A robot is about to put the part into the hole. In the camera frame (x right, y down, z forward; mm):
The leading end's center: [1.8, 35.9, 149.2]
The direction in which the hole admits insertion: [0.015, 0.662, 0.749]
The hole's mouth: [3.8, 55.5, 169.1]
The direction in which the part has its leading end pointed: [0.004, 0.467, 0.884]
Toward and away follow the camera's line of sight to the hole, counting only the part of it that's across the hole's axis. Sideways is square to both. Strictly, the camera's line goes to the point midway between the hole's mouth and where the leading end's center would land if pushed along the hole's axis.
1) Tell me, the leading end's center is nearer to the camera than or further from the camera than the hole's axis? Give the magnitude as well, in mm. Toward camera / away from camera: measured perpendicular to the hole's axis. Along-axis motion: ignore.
Further, 1 mm

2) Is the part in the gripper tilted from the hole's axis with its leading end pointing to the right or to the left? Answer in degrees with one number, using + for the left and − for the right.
+1

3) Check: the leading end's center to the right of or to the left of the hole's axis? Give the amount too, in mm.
Left, 2 mm

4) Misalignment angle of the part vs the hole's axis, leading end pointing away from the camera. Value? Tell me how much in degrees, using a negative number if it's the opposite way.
+14
